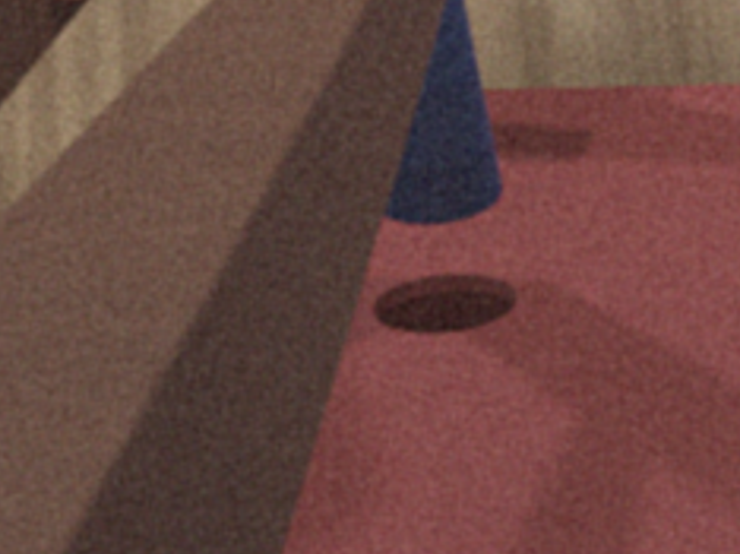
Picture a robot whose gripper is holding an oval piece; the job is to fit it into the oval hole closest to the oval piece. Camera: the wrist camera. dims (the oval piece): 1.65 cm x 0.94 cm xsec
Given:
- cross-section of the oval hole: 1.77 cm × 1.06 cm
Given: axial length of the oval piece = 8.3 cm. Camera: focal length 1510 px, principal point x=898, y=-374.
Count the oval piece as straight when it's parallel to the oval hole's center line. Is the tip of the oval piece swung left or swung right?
It's swung right.
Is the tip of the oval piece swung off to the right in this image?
Yes.
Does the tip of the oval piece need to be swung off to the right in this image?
No.
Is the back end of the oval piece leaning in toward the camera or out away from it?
toward
